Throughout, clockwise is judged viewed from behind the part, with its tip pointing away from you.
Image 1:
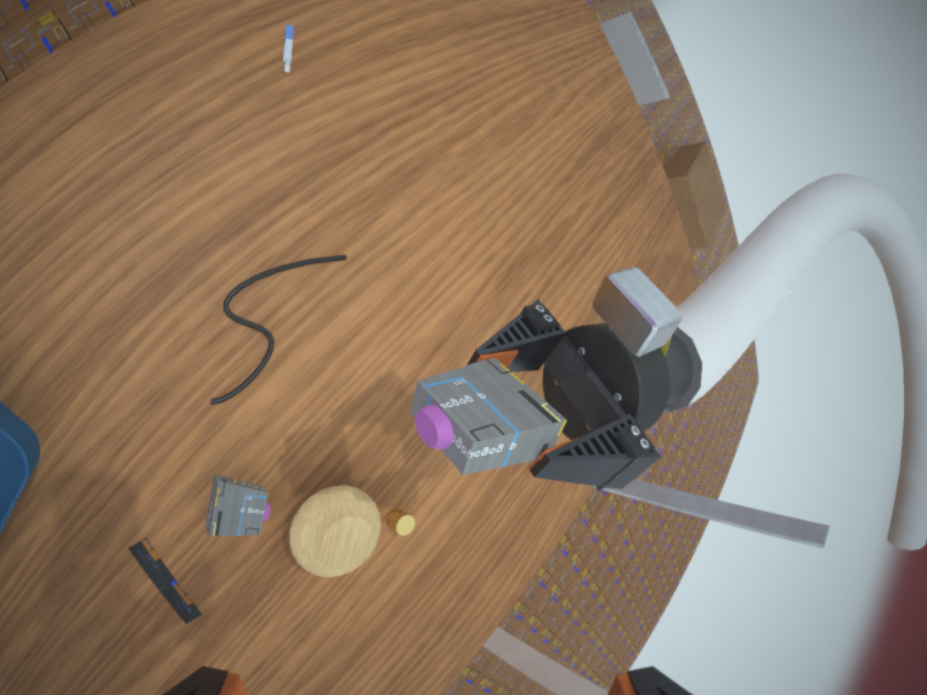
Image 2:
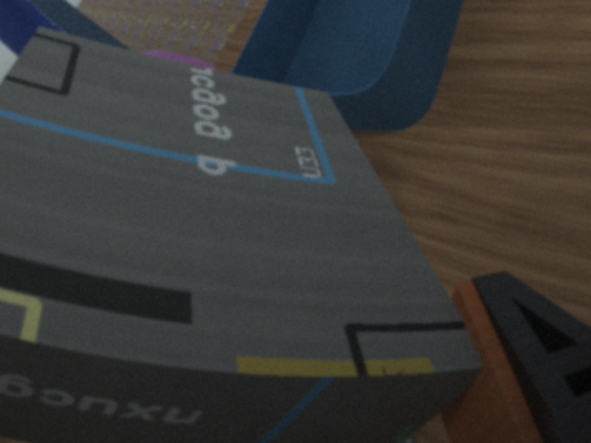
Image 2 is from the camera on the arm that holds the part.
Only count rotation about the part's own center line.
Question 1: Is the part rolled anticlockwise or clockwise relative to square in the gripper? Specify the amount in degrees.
Clockwise, 16°

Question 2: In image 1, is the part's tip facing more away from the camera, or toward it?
Toward
